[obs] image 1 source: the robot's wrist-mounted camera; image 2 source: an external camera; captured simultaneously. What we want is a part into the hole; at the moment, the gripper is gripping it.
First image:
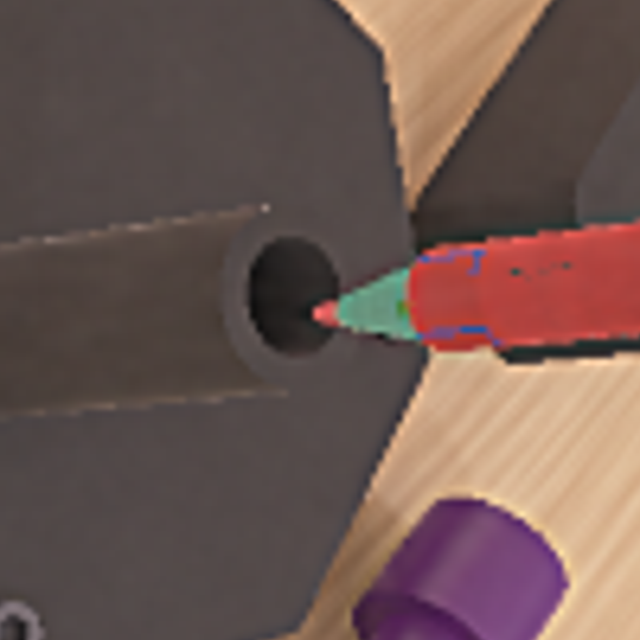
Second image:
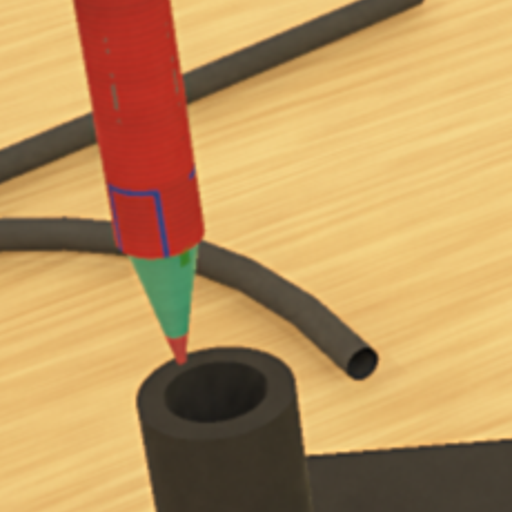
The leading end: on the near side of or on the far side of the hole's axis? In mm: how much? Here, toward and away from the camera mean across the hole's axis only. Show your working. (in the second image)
The second image: leading end at (181, 361), hole at (216, 391)
The first image: leading end at (316, 315), hole at (295, 296)
Let g be the gap along the axis, d the offset away from the second image's camera, and s the offset to the right in the second image
s ≈ -2.8 mm
In the second image it looks 3.3 mm out along the axis: 0.82 g + 0.57 d = 3.3
In the first image it looks 1.6 mm across the axis (down is positive): -0.98 d - 0.17 s = 1.6
Solving: g = 4.8 mm, d = -1.1 mm
=> 1.1 mm to the near side
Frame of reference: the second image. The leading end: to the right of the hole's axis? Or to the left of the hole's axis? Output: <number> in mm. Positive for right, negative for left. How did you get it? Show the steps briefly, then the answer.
Leading end at (181, 361), hole at (216, 391)
Gap along the axis ≈ 4.8 mm
Pushed straight in, it lands at (188, 403)
Its miss has a component of 29.5 px left
Scale that way ≈ 10.59 px/mm
Offset = 29.5 / 10.59 = 2.8 mm
=> -2.8
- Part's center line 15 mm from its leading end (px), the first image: (455, 299)
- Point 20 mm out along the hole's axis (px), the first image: (477, 275)
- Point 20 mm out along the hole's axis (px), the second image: (188, 211)
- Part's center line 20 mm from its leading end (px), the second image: (150, 175)
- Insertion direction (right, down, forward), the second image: [0.06, 0.82, 0.57]
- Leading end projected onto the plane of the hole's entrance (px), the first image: (273, 319)
